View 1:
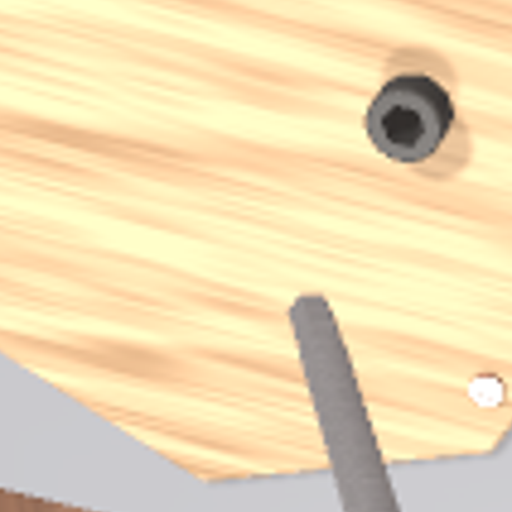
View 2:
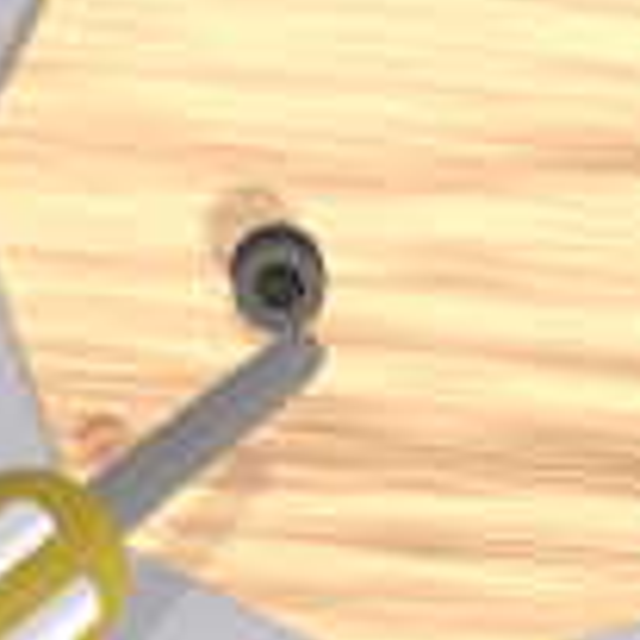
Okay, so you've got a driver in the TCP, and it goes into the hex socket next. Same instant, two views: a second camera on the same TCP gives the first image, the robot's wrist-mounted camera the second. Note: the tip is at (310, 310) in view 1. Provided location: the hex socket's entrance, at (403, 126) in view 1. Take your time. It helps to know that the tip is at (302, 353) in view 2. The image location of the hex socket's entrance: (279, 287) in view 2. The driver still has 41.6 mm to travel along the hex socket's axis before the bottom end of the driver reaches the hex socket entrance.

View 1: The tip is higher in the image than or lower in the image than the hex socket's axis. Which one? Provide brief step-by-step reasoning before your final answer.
Tip at (310, 310), hex socket at (403, 126)
Gap along the axis ≈ 41.6 mm
Pushed straight in, it lands at (397, 181)
Its miss has a component of 55.1 px toward the bottom of the picture
Scale that way ≈ 8.08 px/mm
Offset = 55.1 / 8.08 = 6.8 mm
Final answer: lower
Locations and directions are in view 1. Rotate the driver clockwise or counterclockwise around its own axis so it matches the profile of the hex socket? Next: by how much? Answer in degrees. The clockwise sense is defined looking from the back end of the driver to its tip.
Unclear from this view: somewhere between 25 degrees clockwise and 5 degrees counterclockwise. I'd look again from closer, or from another side.
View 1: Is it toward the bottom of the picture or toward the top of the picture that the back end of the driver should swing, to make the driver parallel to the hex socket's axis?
up
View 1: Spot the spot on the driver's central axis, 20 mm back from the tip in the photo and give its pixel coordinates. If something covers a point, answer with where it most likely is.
(338, 401)
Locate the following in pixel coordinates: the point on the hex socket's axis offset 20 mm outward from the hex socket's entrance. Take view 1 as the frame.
(364, 180)
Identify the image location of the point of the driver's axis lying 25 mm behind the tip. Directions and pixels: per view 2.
(193, 439)
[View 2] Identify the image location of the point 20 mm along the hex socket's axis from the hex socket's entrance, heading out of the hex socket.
(287, 352)
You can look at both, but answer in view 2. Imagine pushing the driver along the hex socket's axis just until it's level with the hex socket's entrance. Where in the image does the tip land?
(282, 218)
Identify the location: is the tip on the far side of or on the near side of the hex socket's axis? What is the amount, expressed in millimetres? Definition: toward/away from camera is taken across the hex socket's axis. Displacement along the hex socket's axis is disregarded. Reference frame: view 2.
6.8 mm to the near side
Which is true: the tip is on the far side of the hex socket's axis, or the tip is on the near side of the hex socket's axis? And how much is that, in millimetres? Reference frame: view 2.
6.8 mm to the near side
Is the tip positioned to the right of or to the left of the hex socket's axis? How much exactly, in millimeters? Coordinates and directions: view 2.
1.2 mm right
